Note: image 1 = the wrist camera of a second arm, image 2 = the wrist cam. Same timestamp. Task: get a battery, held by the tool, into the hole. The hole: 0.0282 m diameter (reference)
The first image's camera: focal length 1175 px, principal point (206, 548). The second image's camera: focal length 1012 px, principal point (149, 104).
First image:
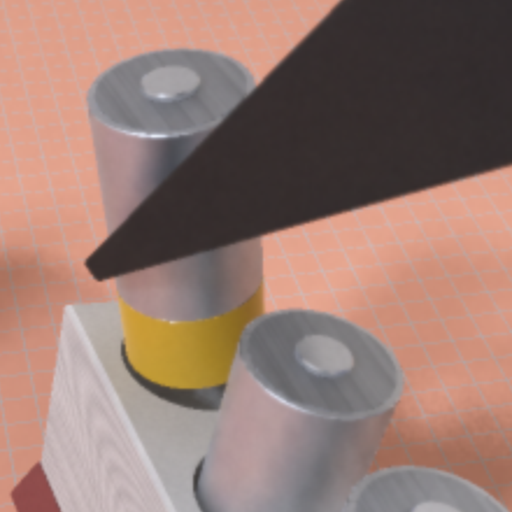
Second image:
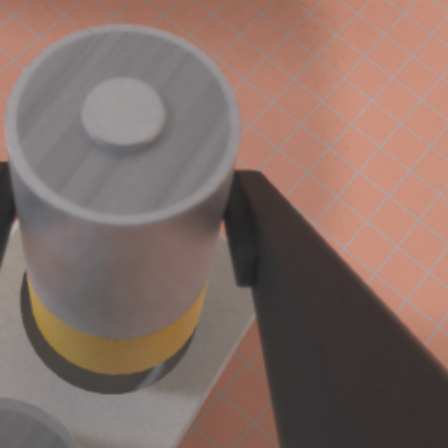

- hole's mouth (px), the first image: (195, 360)
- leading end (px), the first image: (195, 342)
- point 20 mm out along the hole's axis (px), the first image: (218, 270)
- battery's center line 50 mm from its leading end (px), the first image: (170, 88)
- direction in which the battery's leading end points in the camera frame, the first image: [0.07, 0.64, 0.76]
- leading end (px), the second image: (117, 290)
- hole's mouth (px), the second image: (111, 299)
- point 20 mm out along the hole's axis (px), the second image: (141, 275)
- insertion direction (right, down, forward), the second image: [-0.24, 0.34, 0.91]
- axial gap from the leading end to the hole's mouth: 3.6 mm
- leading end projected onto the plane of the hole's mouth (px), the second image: (112, 294)
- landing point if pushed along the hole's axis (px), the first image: (192, 357)

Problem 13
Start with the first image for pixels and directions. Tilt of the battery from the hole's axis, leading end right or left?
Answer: right

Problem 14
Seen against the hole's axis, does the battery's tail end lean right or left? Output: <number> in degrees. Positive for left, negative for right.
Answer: 16

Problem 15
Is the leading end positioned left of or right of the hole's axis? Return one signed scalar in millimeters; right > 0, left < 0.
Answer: -0.7

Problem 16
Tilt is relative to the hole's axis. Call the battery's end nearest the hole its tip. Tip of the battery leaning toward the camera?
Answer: No
